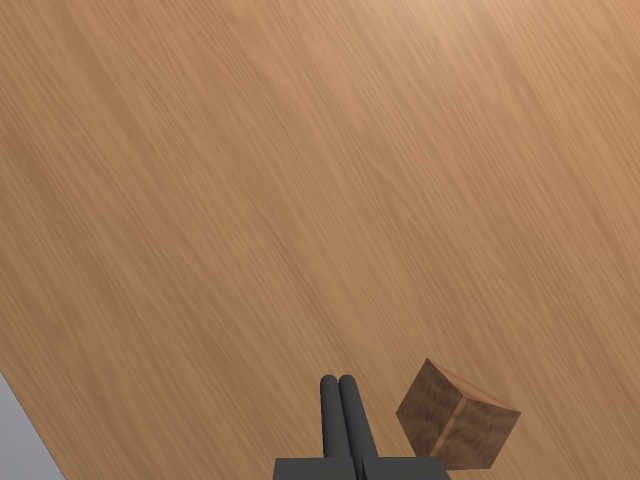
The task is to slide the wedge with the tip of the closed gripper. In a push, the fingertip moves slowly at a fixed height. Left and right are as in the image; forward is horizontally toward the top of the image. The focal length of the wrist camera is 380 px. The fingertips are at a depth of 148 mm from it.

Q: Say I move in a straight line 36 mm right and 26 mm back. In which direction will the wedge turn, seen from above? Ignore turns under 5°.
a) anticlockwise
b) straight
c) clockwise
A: a

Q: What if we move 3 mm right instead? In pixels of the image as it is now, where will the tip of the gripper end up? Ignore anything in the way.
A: (346, 385)

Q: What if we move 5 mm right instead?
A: (351, 385)
